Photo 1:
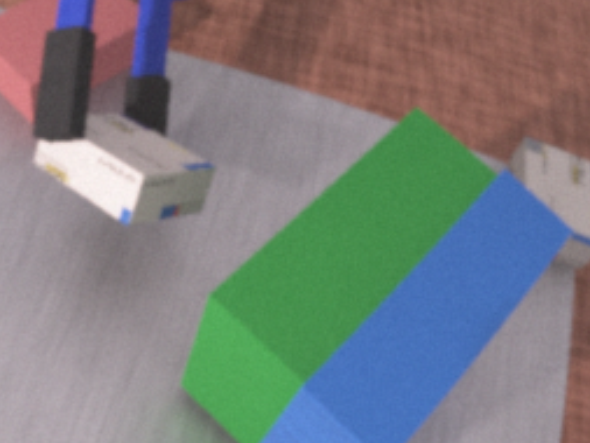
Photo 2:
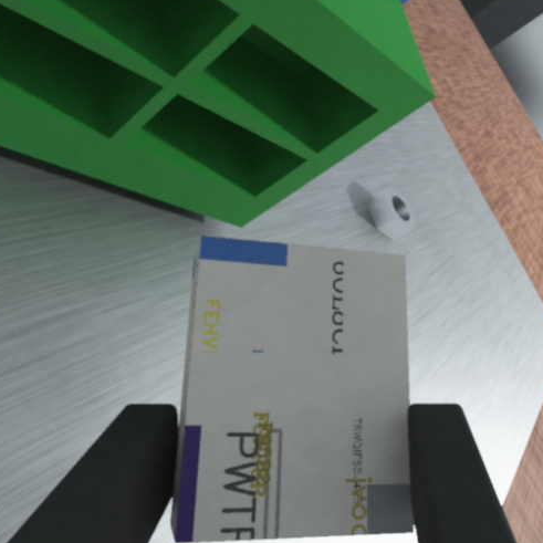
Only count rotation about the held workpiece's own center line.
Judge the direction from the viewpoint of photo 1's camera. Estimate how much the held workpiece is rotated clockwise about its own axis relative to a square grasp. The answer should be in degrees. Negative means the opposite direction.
-19.6
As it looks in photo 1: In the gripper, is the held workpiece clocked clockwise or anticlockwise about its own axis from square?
anticlockwise
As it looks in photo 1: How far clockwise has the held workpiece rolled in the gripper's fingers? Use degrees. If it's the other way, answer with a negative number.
-19.6
